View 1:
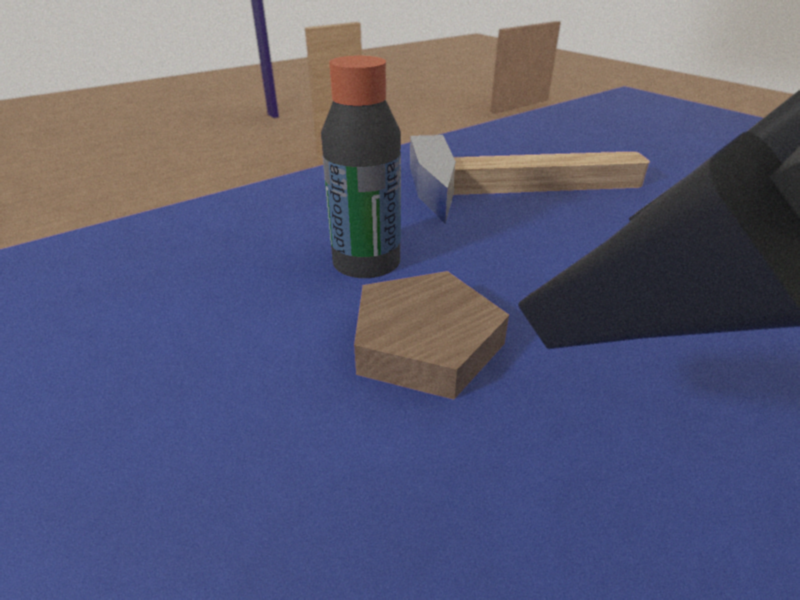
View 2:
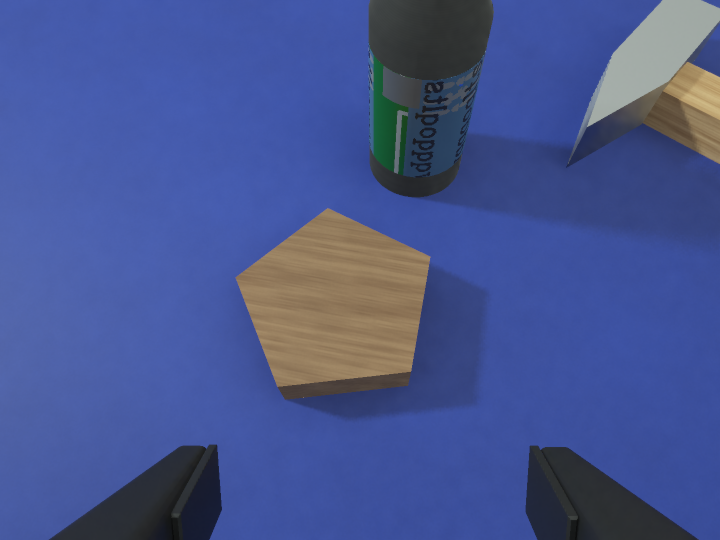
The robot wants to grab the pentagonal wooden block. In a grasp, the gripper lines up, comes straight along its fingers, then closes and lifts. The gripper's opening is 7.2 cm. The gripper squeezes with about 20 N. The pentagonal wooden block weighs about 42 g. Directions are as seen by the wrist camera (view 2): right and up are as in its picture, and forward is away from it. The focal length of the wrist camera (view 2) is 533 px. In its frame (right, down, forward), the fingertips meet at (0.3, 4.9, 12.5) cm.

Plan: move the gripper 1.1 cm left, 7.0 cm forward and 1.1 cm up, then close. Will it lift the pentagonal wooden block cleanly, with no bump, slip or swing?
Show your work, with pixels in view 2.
Open fingertips: (240, 372) and (436, 372)
Their height above the table: 1.1 cm
Way in: clear.
The fingers overlap it by 1.0 cm from their tips.
Width at the pads: 5.3 cm
Once gripped, the pads press on it about 20° from head-on.
Weight: about 42 g
Center of mass: (337, 305)
The pads can hold that.
Answer: Yes.

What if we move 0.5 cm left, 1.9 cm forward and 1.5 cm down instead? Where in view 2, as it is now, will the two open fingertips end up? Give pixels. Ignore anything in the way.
(218, 503) and (485, 505)
